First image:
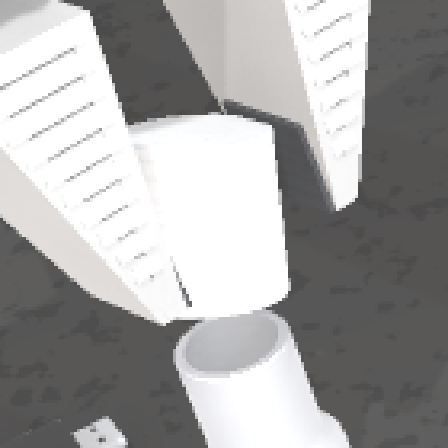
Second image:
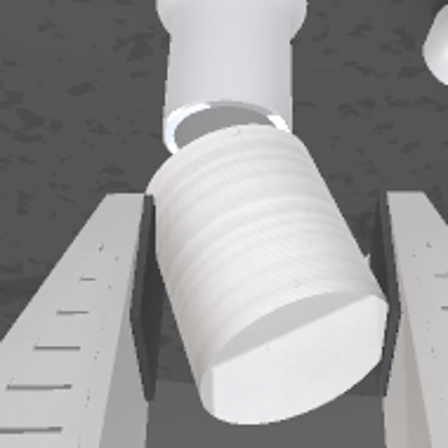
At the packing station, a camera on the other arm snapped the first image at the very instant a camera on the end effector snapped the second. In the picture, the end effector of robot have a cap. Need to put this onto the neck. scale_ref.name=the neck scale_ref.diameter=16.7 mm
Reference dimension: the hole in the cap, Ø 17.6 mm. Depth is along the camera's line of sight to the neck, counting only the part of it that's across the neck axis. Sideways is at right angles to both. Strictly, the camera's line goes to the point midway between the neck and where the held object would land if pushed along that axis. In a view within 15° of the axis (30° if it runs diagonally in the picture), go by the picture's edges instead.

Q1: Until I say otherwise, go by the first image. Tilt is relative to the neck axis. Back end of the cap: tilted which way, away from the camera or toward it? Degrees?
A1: Away from the camera, 18°
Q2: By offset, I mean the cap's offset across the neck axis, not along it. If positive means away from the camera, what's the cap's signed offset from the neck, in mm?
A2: +1.1 mm
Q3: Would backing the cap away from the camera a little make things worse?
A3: Yes
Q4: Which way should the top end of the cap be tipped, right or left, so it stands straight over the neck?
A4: It should be tipped left.
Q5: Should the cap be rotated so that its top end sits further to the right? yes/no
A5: no
